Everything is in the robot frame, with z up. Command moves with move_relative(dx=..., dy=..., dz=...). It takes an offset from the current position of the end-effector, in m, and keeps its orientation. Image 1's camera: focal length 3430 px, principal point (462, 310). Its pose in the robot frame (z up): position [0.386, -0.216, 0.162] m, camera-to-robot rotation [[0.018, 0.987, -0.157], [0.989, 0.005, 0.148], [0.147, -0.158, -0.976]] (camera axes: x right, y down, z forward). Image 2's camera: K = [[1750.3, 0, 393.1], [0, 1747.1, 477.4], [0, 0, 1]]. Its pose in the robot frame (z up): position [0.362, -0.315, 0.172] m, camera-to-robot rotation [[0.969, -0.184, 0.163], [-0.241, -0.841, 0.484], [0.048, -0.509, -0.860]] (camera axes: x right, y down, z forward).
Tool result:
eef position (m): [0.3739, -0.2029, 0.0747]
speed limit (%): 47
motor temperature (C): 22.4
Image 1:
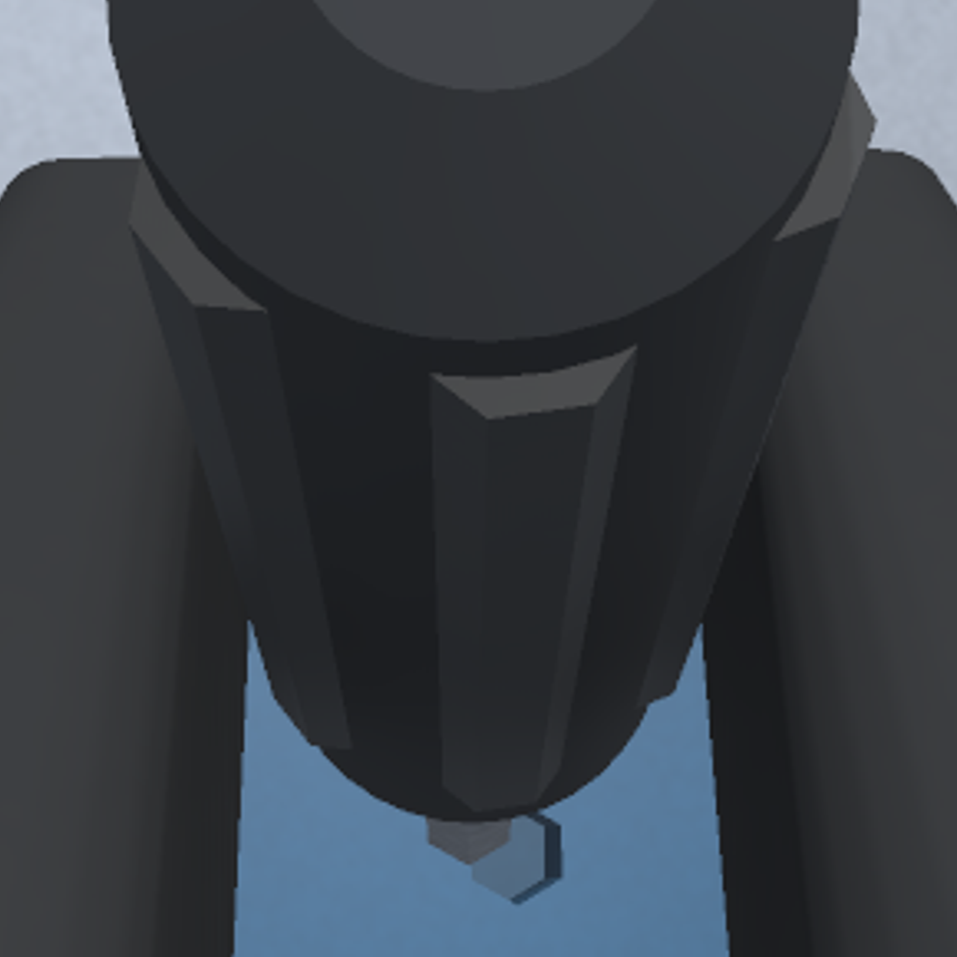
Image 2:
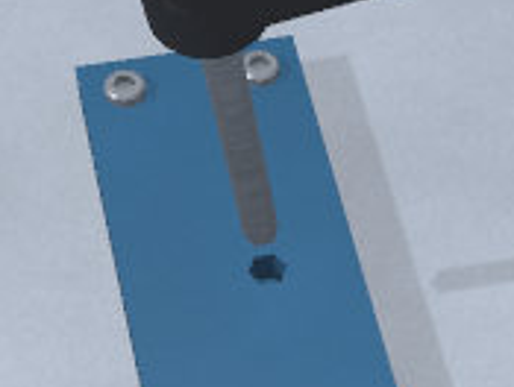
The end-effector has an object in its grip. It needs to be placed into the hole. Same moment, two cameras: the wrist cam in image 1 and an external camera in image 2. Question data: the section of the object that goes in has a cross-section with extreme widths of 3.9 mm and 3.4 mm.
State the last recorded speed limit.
47%

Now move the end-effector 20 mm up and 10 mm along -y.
move_relative(dx=0.0000, dy=-0.0100, dz=0.0200)
